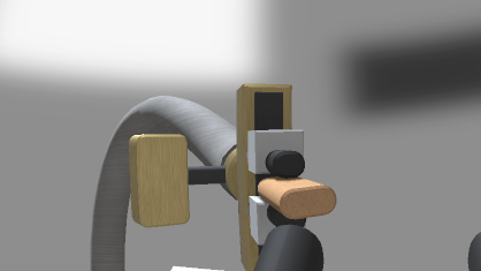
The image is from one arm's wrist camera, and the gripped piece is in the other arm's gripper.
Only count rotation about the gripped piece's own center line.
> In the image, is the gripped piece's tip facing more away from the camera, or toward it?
Toward
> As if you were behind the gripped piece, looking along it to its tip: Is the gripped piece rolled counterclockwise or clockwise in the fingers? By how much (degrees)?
Clockwise, 5°
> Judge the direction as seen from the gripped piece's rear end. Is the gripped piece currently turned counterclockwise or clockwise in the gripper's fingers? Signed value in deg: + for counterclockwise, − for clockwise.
-5
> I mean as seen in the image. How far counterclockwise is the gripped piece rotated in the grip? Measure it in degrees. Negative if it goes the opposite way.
5
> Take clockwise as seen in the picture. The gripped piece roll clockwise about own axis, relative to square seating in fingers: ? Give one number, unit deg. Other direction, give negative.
-5
